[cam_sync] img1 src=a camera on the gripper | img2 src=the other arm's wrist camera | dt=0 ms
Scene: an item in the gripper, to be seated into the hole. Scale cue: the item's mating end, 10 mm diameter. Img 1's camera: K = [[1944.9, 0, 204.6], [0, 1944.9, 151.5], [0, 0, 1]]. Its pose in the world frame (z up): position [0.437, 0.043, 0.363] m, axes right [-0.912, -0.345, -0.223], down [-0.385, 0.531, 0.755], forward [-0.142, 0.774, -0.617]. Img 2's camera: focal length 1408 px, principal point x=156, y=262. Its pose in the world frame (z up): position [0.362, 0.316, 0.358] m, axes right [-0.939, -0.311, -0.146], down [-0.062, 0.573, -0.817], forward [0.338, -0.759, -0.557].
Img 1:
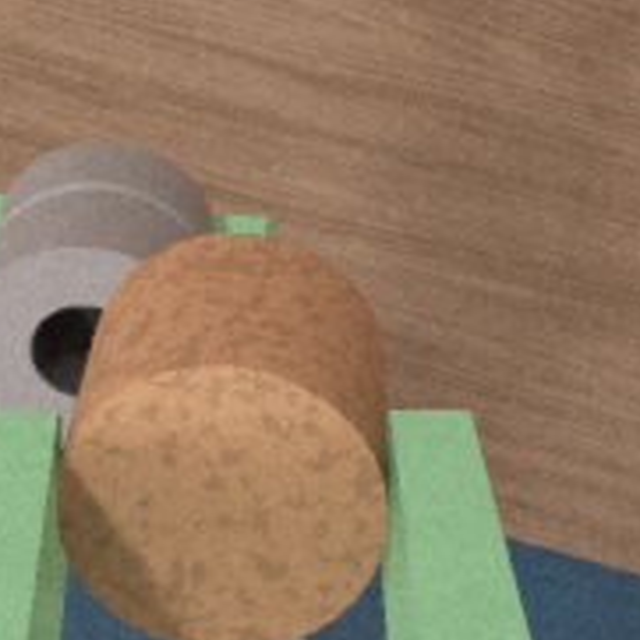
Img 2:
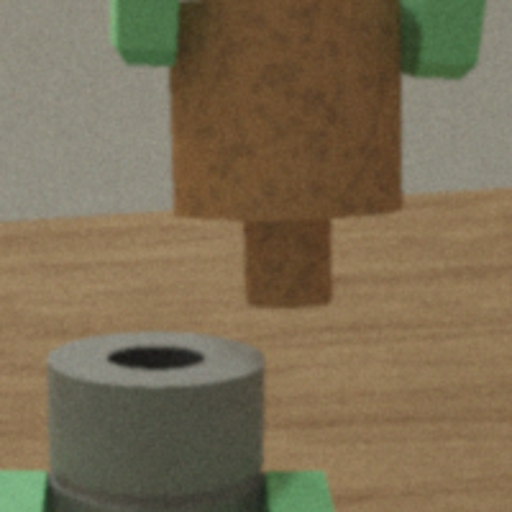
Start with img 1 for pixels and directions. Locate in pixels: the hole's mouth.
x=84, y=352
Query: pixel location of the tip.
x=246, y=310
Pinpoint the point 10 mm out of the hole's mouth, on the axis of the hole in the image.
x=73, y=411
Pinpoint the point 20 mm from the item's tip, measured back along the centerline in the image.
x=231, y=420
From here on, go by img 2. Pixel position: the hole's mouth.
x=156, y=357
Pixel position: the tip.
x=288, y=302
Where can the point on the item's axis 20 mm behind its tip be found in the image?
x=285, y=127
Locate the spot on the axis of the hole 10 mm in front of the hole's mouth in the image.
x=156, y=267
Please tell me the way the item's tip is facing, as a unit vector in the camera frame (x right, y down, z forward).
[0.03, 0.99, 0.11]
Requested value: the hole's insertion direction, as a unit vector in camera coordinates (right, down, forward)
[0.00, 0.98, 0.18]
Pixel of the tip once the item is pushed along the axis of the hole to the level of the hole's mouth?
x=288, y=338
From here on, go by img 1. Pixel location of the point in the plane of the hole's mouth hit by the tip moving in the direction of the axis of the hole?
x=247, y=287
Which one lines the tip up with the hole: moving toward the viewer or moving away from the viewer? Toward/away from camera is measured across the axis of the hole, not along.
Away
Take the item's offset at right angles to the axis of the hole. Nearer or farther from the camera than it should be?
nearer
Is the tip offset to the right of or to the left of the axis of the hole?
Right
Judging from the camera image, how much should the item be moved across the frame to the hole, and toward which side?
14.8 mm toward the left
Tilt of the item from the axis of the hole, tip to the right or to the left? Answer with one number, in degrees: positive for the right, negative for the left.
2
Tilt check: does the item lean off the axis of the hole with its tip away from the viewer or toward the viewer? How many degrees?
Away, 4°
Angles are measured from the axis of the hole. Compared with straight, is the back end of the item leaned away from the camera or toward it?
Toward the camera
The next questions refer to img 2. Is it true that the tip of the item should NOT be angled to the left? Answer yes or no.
no
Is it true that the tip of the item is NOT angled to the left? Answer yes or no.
yes
